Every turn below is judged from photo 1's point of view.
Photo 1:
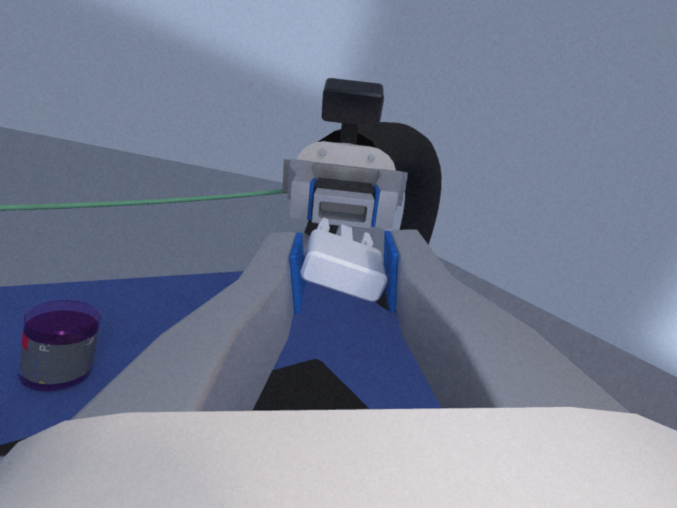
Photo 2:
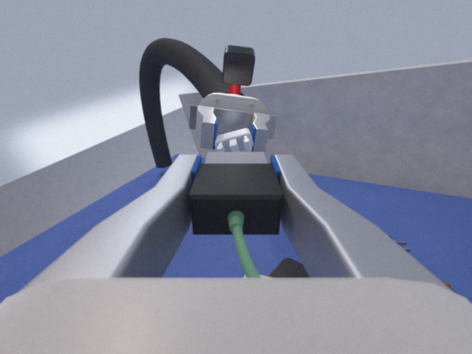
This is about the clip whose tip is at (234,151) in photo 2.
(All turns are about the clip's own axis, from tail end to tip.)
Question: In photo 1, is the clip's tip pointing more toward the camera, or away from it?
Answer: away

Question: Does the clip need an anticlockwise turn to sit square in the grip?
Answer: yes
